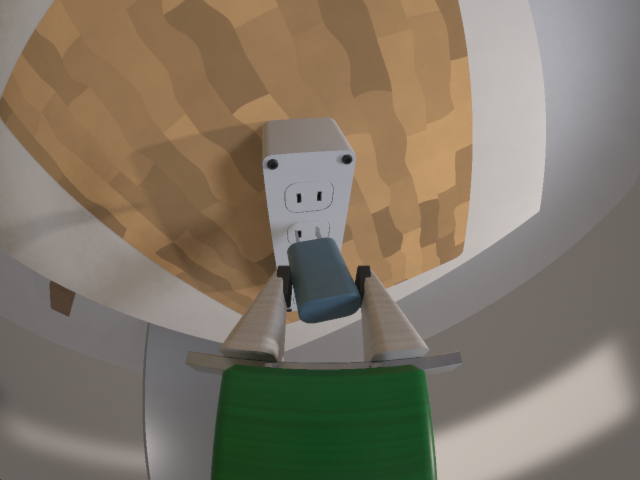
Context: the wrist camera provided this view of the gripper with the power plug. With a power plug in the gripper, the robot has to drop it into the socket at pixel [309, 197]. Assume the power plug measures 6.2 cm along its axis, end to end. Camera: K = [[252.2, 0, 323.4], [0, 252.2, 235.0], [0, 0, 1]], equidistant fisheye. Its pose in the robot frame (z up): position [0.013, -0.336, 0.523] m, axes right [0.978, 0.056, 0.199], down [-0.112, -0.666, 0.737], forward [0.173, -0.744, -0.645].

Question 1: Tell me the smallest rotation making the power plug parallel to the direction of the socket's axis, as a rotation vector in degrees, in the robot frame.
[15, -1, 0]
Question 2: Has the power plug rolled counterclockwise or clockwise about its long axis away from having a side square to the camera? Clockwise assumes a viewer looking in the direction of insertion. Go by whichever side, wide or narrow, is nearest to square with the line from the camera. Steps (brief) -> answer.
Across its tip, its midline runs from (295, 234) to (317, 230)
Square to the camera, that would run from (295, 235) to (317, 228)
So it's rolled about 9° clockwise
Answer: clockwise
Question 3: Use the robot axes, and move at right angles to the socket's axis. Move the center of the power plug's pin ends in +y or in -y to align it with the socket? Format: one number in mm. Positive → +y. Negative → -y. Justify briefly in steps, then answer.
Move right ≈ 6.4 mm, along [0.99, 0.17, 0.00]
Move away from the camera ≈ -13.1 mm, along [0.17, -0.99, 0.00]
y: 6.4 × 0.17 + -13.1 × -0.99 = 14.1 mm
Answer: 14.1
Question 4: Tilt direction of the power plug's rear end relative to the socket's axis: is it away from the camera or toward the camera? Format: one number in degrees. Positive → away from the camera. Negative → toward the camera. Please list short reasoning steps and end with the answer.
If it were straight, the power plug would be seen about 48° from end-on
It's seen about 33° from end-on
Its rear end leans 48 - 33 = 15° toward the camera, so its tip points away from the camera
Answer: -15
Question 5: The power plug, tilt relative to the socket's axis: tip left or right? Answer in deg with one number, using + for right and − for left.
-3
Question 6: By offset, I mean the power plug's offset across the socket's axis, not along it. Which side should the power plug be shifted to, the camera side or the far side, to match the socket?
The camera side, 13.1 mm.
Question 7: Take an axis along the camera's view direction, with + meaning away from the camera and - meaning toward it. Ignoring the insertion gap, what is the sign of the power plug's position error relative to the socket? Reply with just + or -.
+
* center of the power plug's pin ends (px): (306, 232)
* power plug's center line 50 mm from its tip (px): (324, 290)
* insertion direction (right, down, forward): [-0.20, -0.74, 0.65]
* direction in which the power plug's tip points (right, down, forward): [-0.22, -0.54, 0.82]
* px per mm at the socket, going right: 1.6
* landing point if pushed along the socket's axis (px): (302, 214)
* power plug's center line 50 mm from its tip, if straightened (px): (322, 306)
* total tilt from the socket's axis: 15°
